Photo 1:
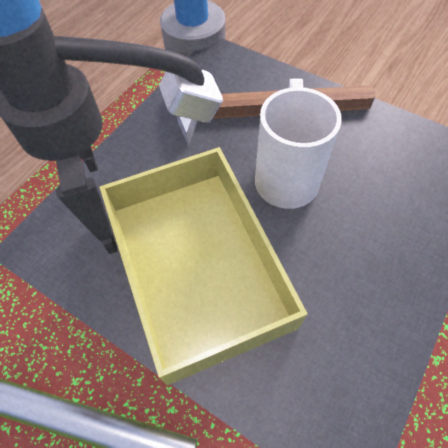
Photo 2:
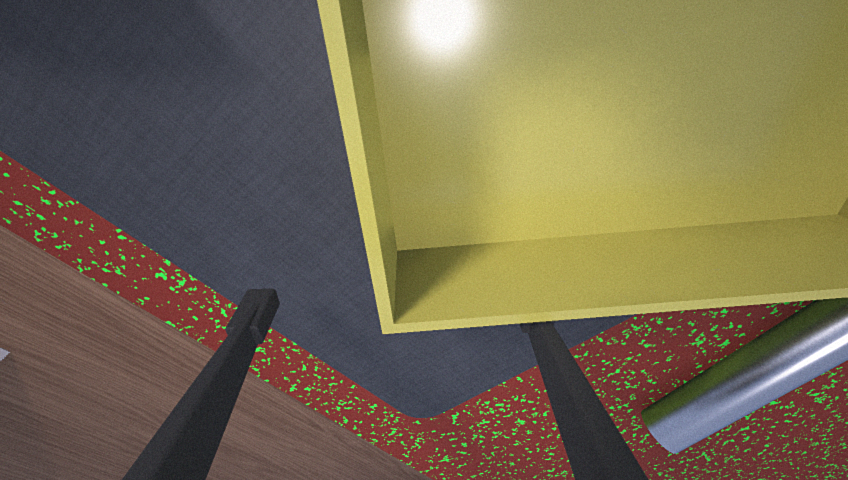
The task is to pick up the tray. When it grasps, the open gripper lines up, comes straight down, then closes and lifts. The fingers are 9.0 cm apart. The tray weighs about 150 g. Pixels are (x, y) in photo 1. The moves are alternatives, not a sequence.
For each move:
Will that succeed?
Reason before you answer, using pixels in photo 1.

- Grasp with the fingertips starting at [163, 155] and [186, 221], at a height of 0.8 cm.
Way in: clear.
The fingers overlap it by 3.6 cm from their tips.
Width at the pads: 0.3 cm
Once gripped, the pads press on it head-on.
Weight: about 150 g
Center of mass: [196, 258], 9.1 cm horizontally from the middle of where it's gripped
The pads can hold that.
Answer: Yes

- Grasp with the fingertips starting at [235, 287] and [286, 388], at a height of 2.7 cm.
Way in: clear.
The fingers overlap it by 1.7 cm from their tips.
Width at the pads: 0.3 cm
Once gripped, the pads press on it head-on.
Weight: about 150 g
Center of mass: [196, 258], 9.3 cm horizontally from the middle of where it's gripped
The pads can hold that.
Answer: Yes
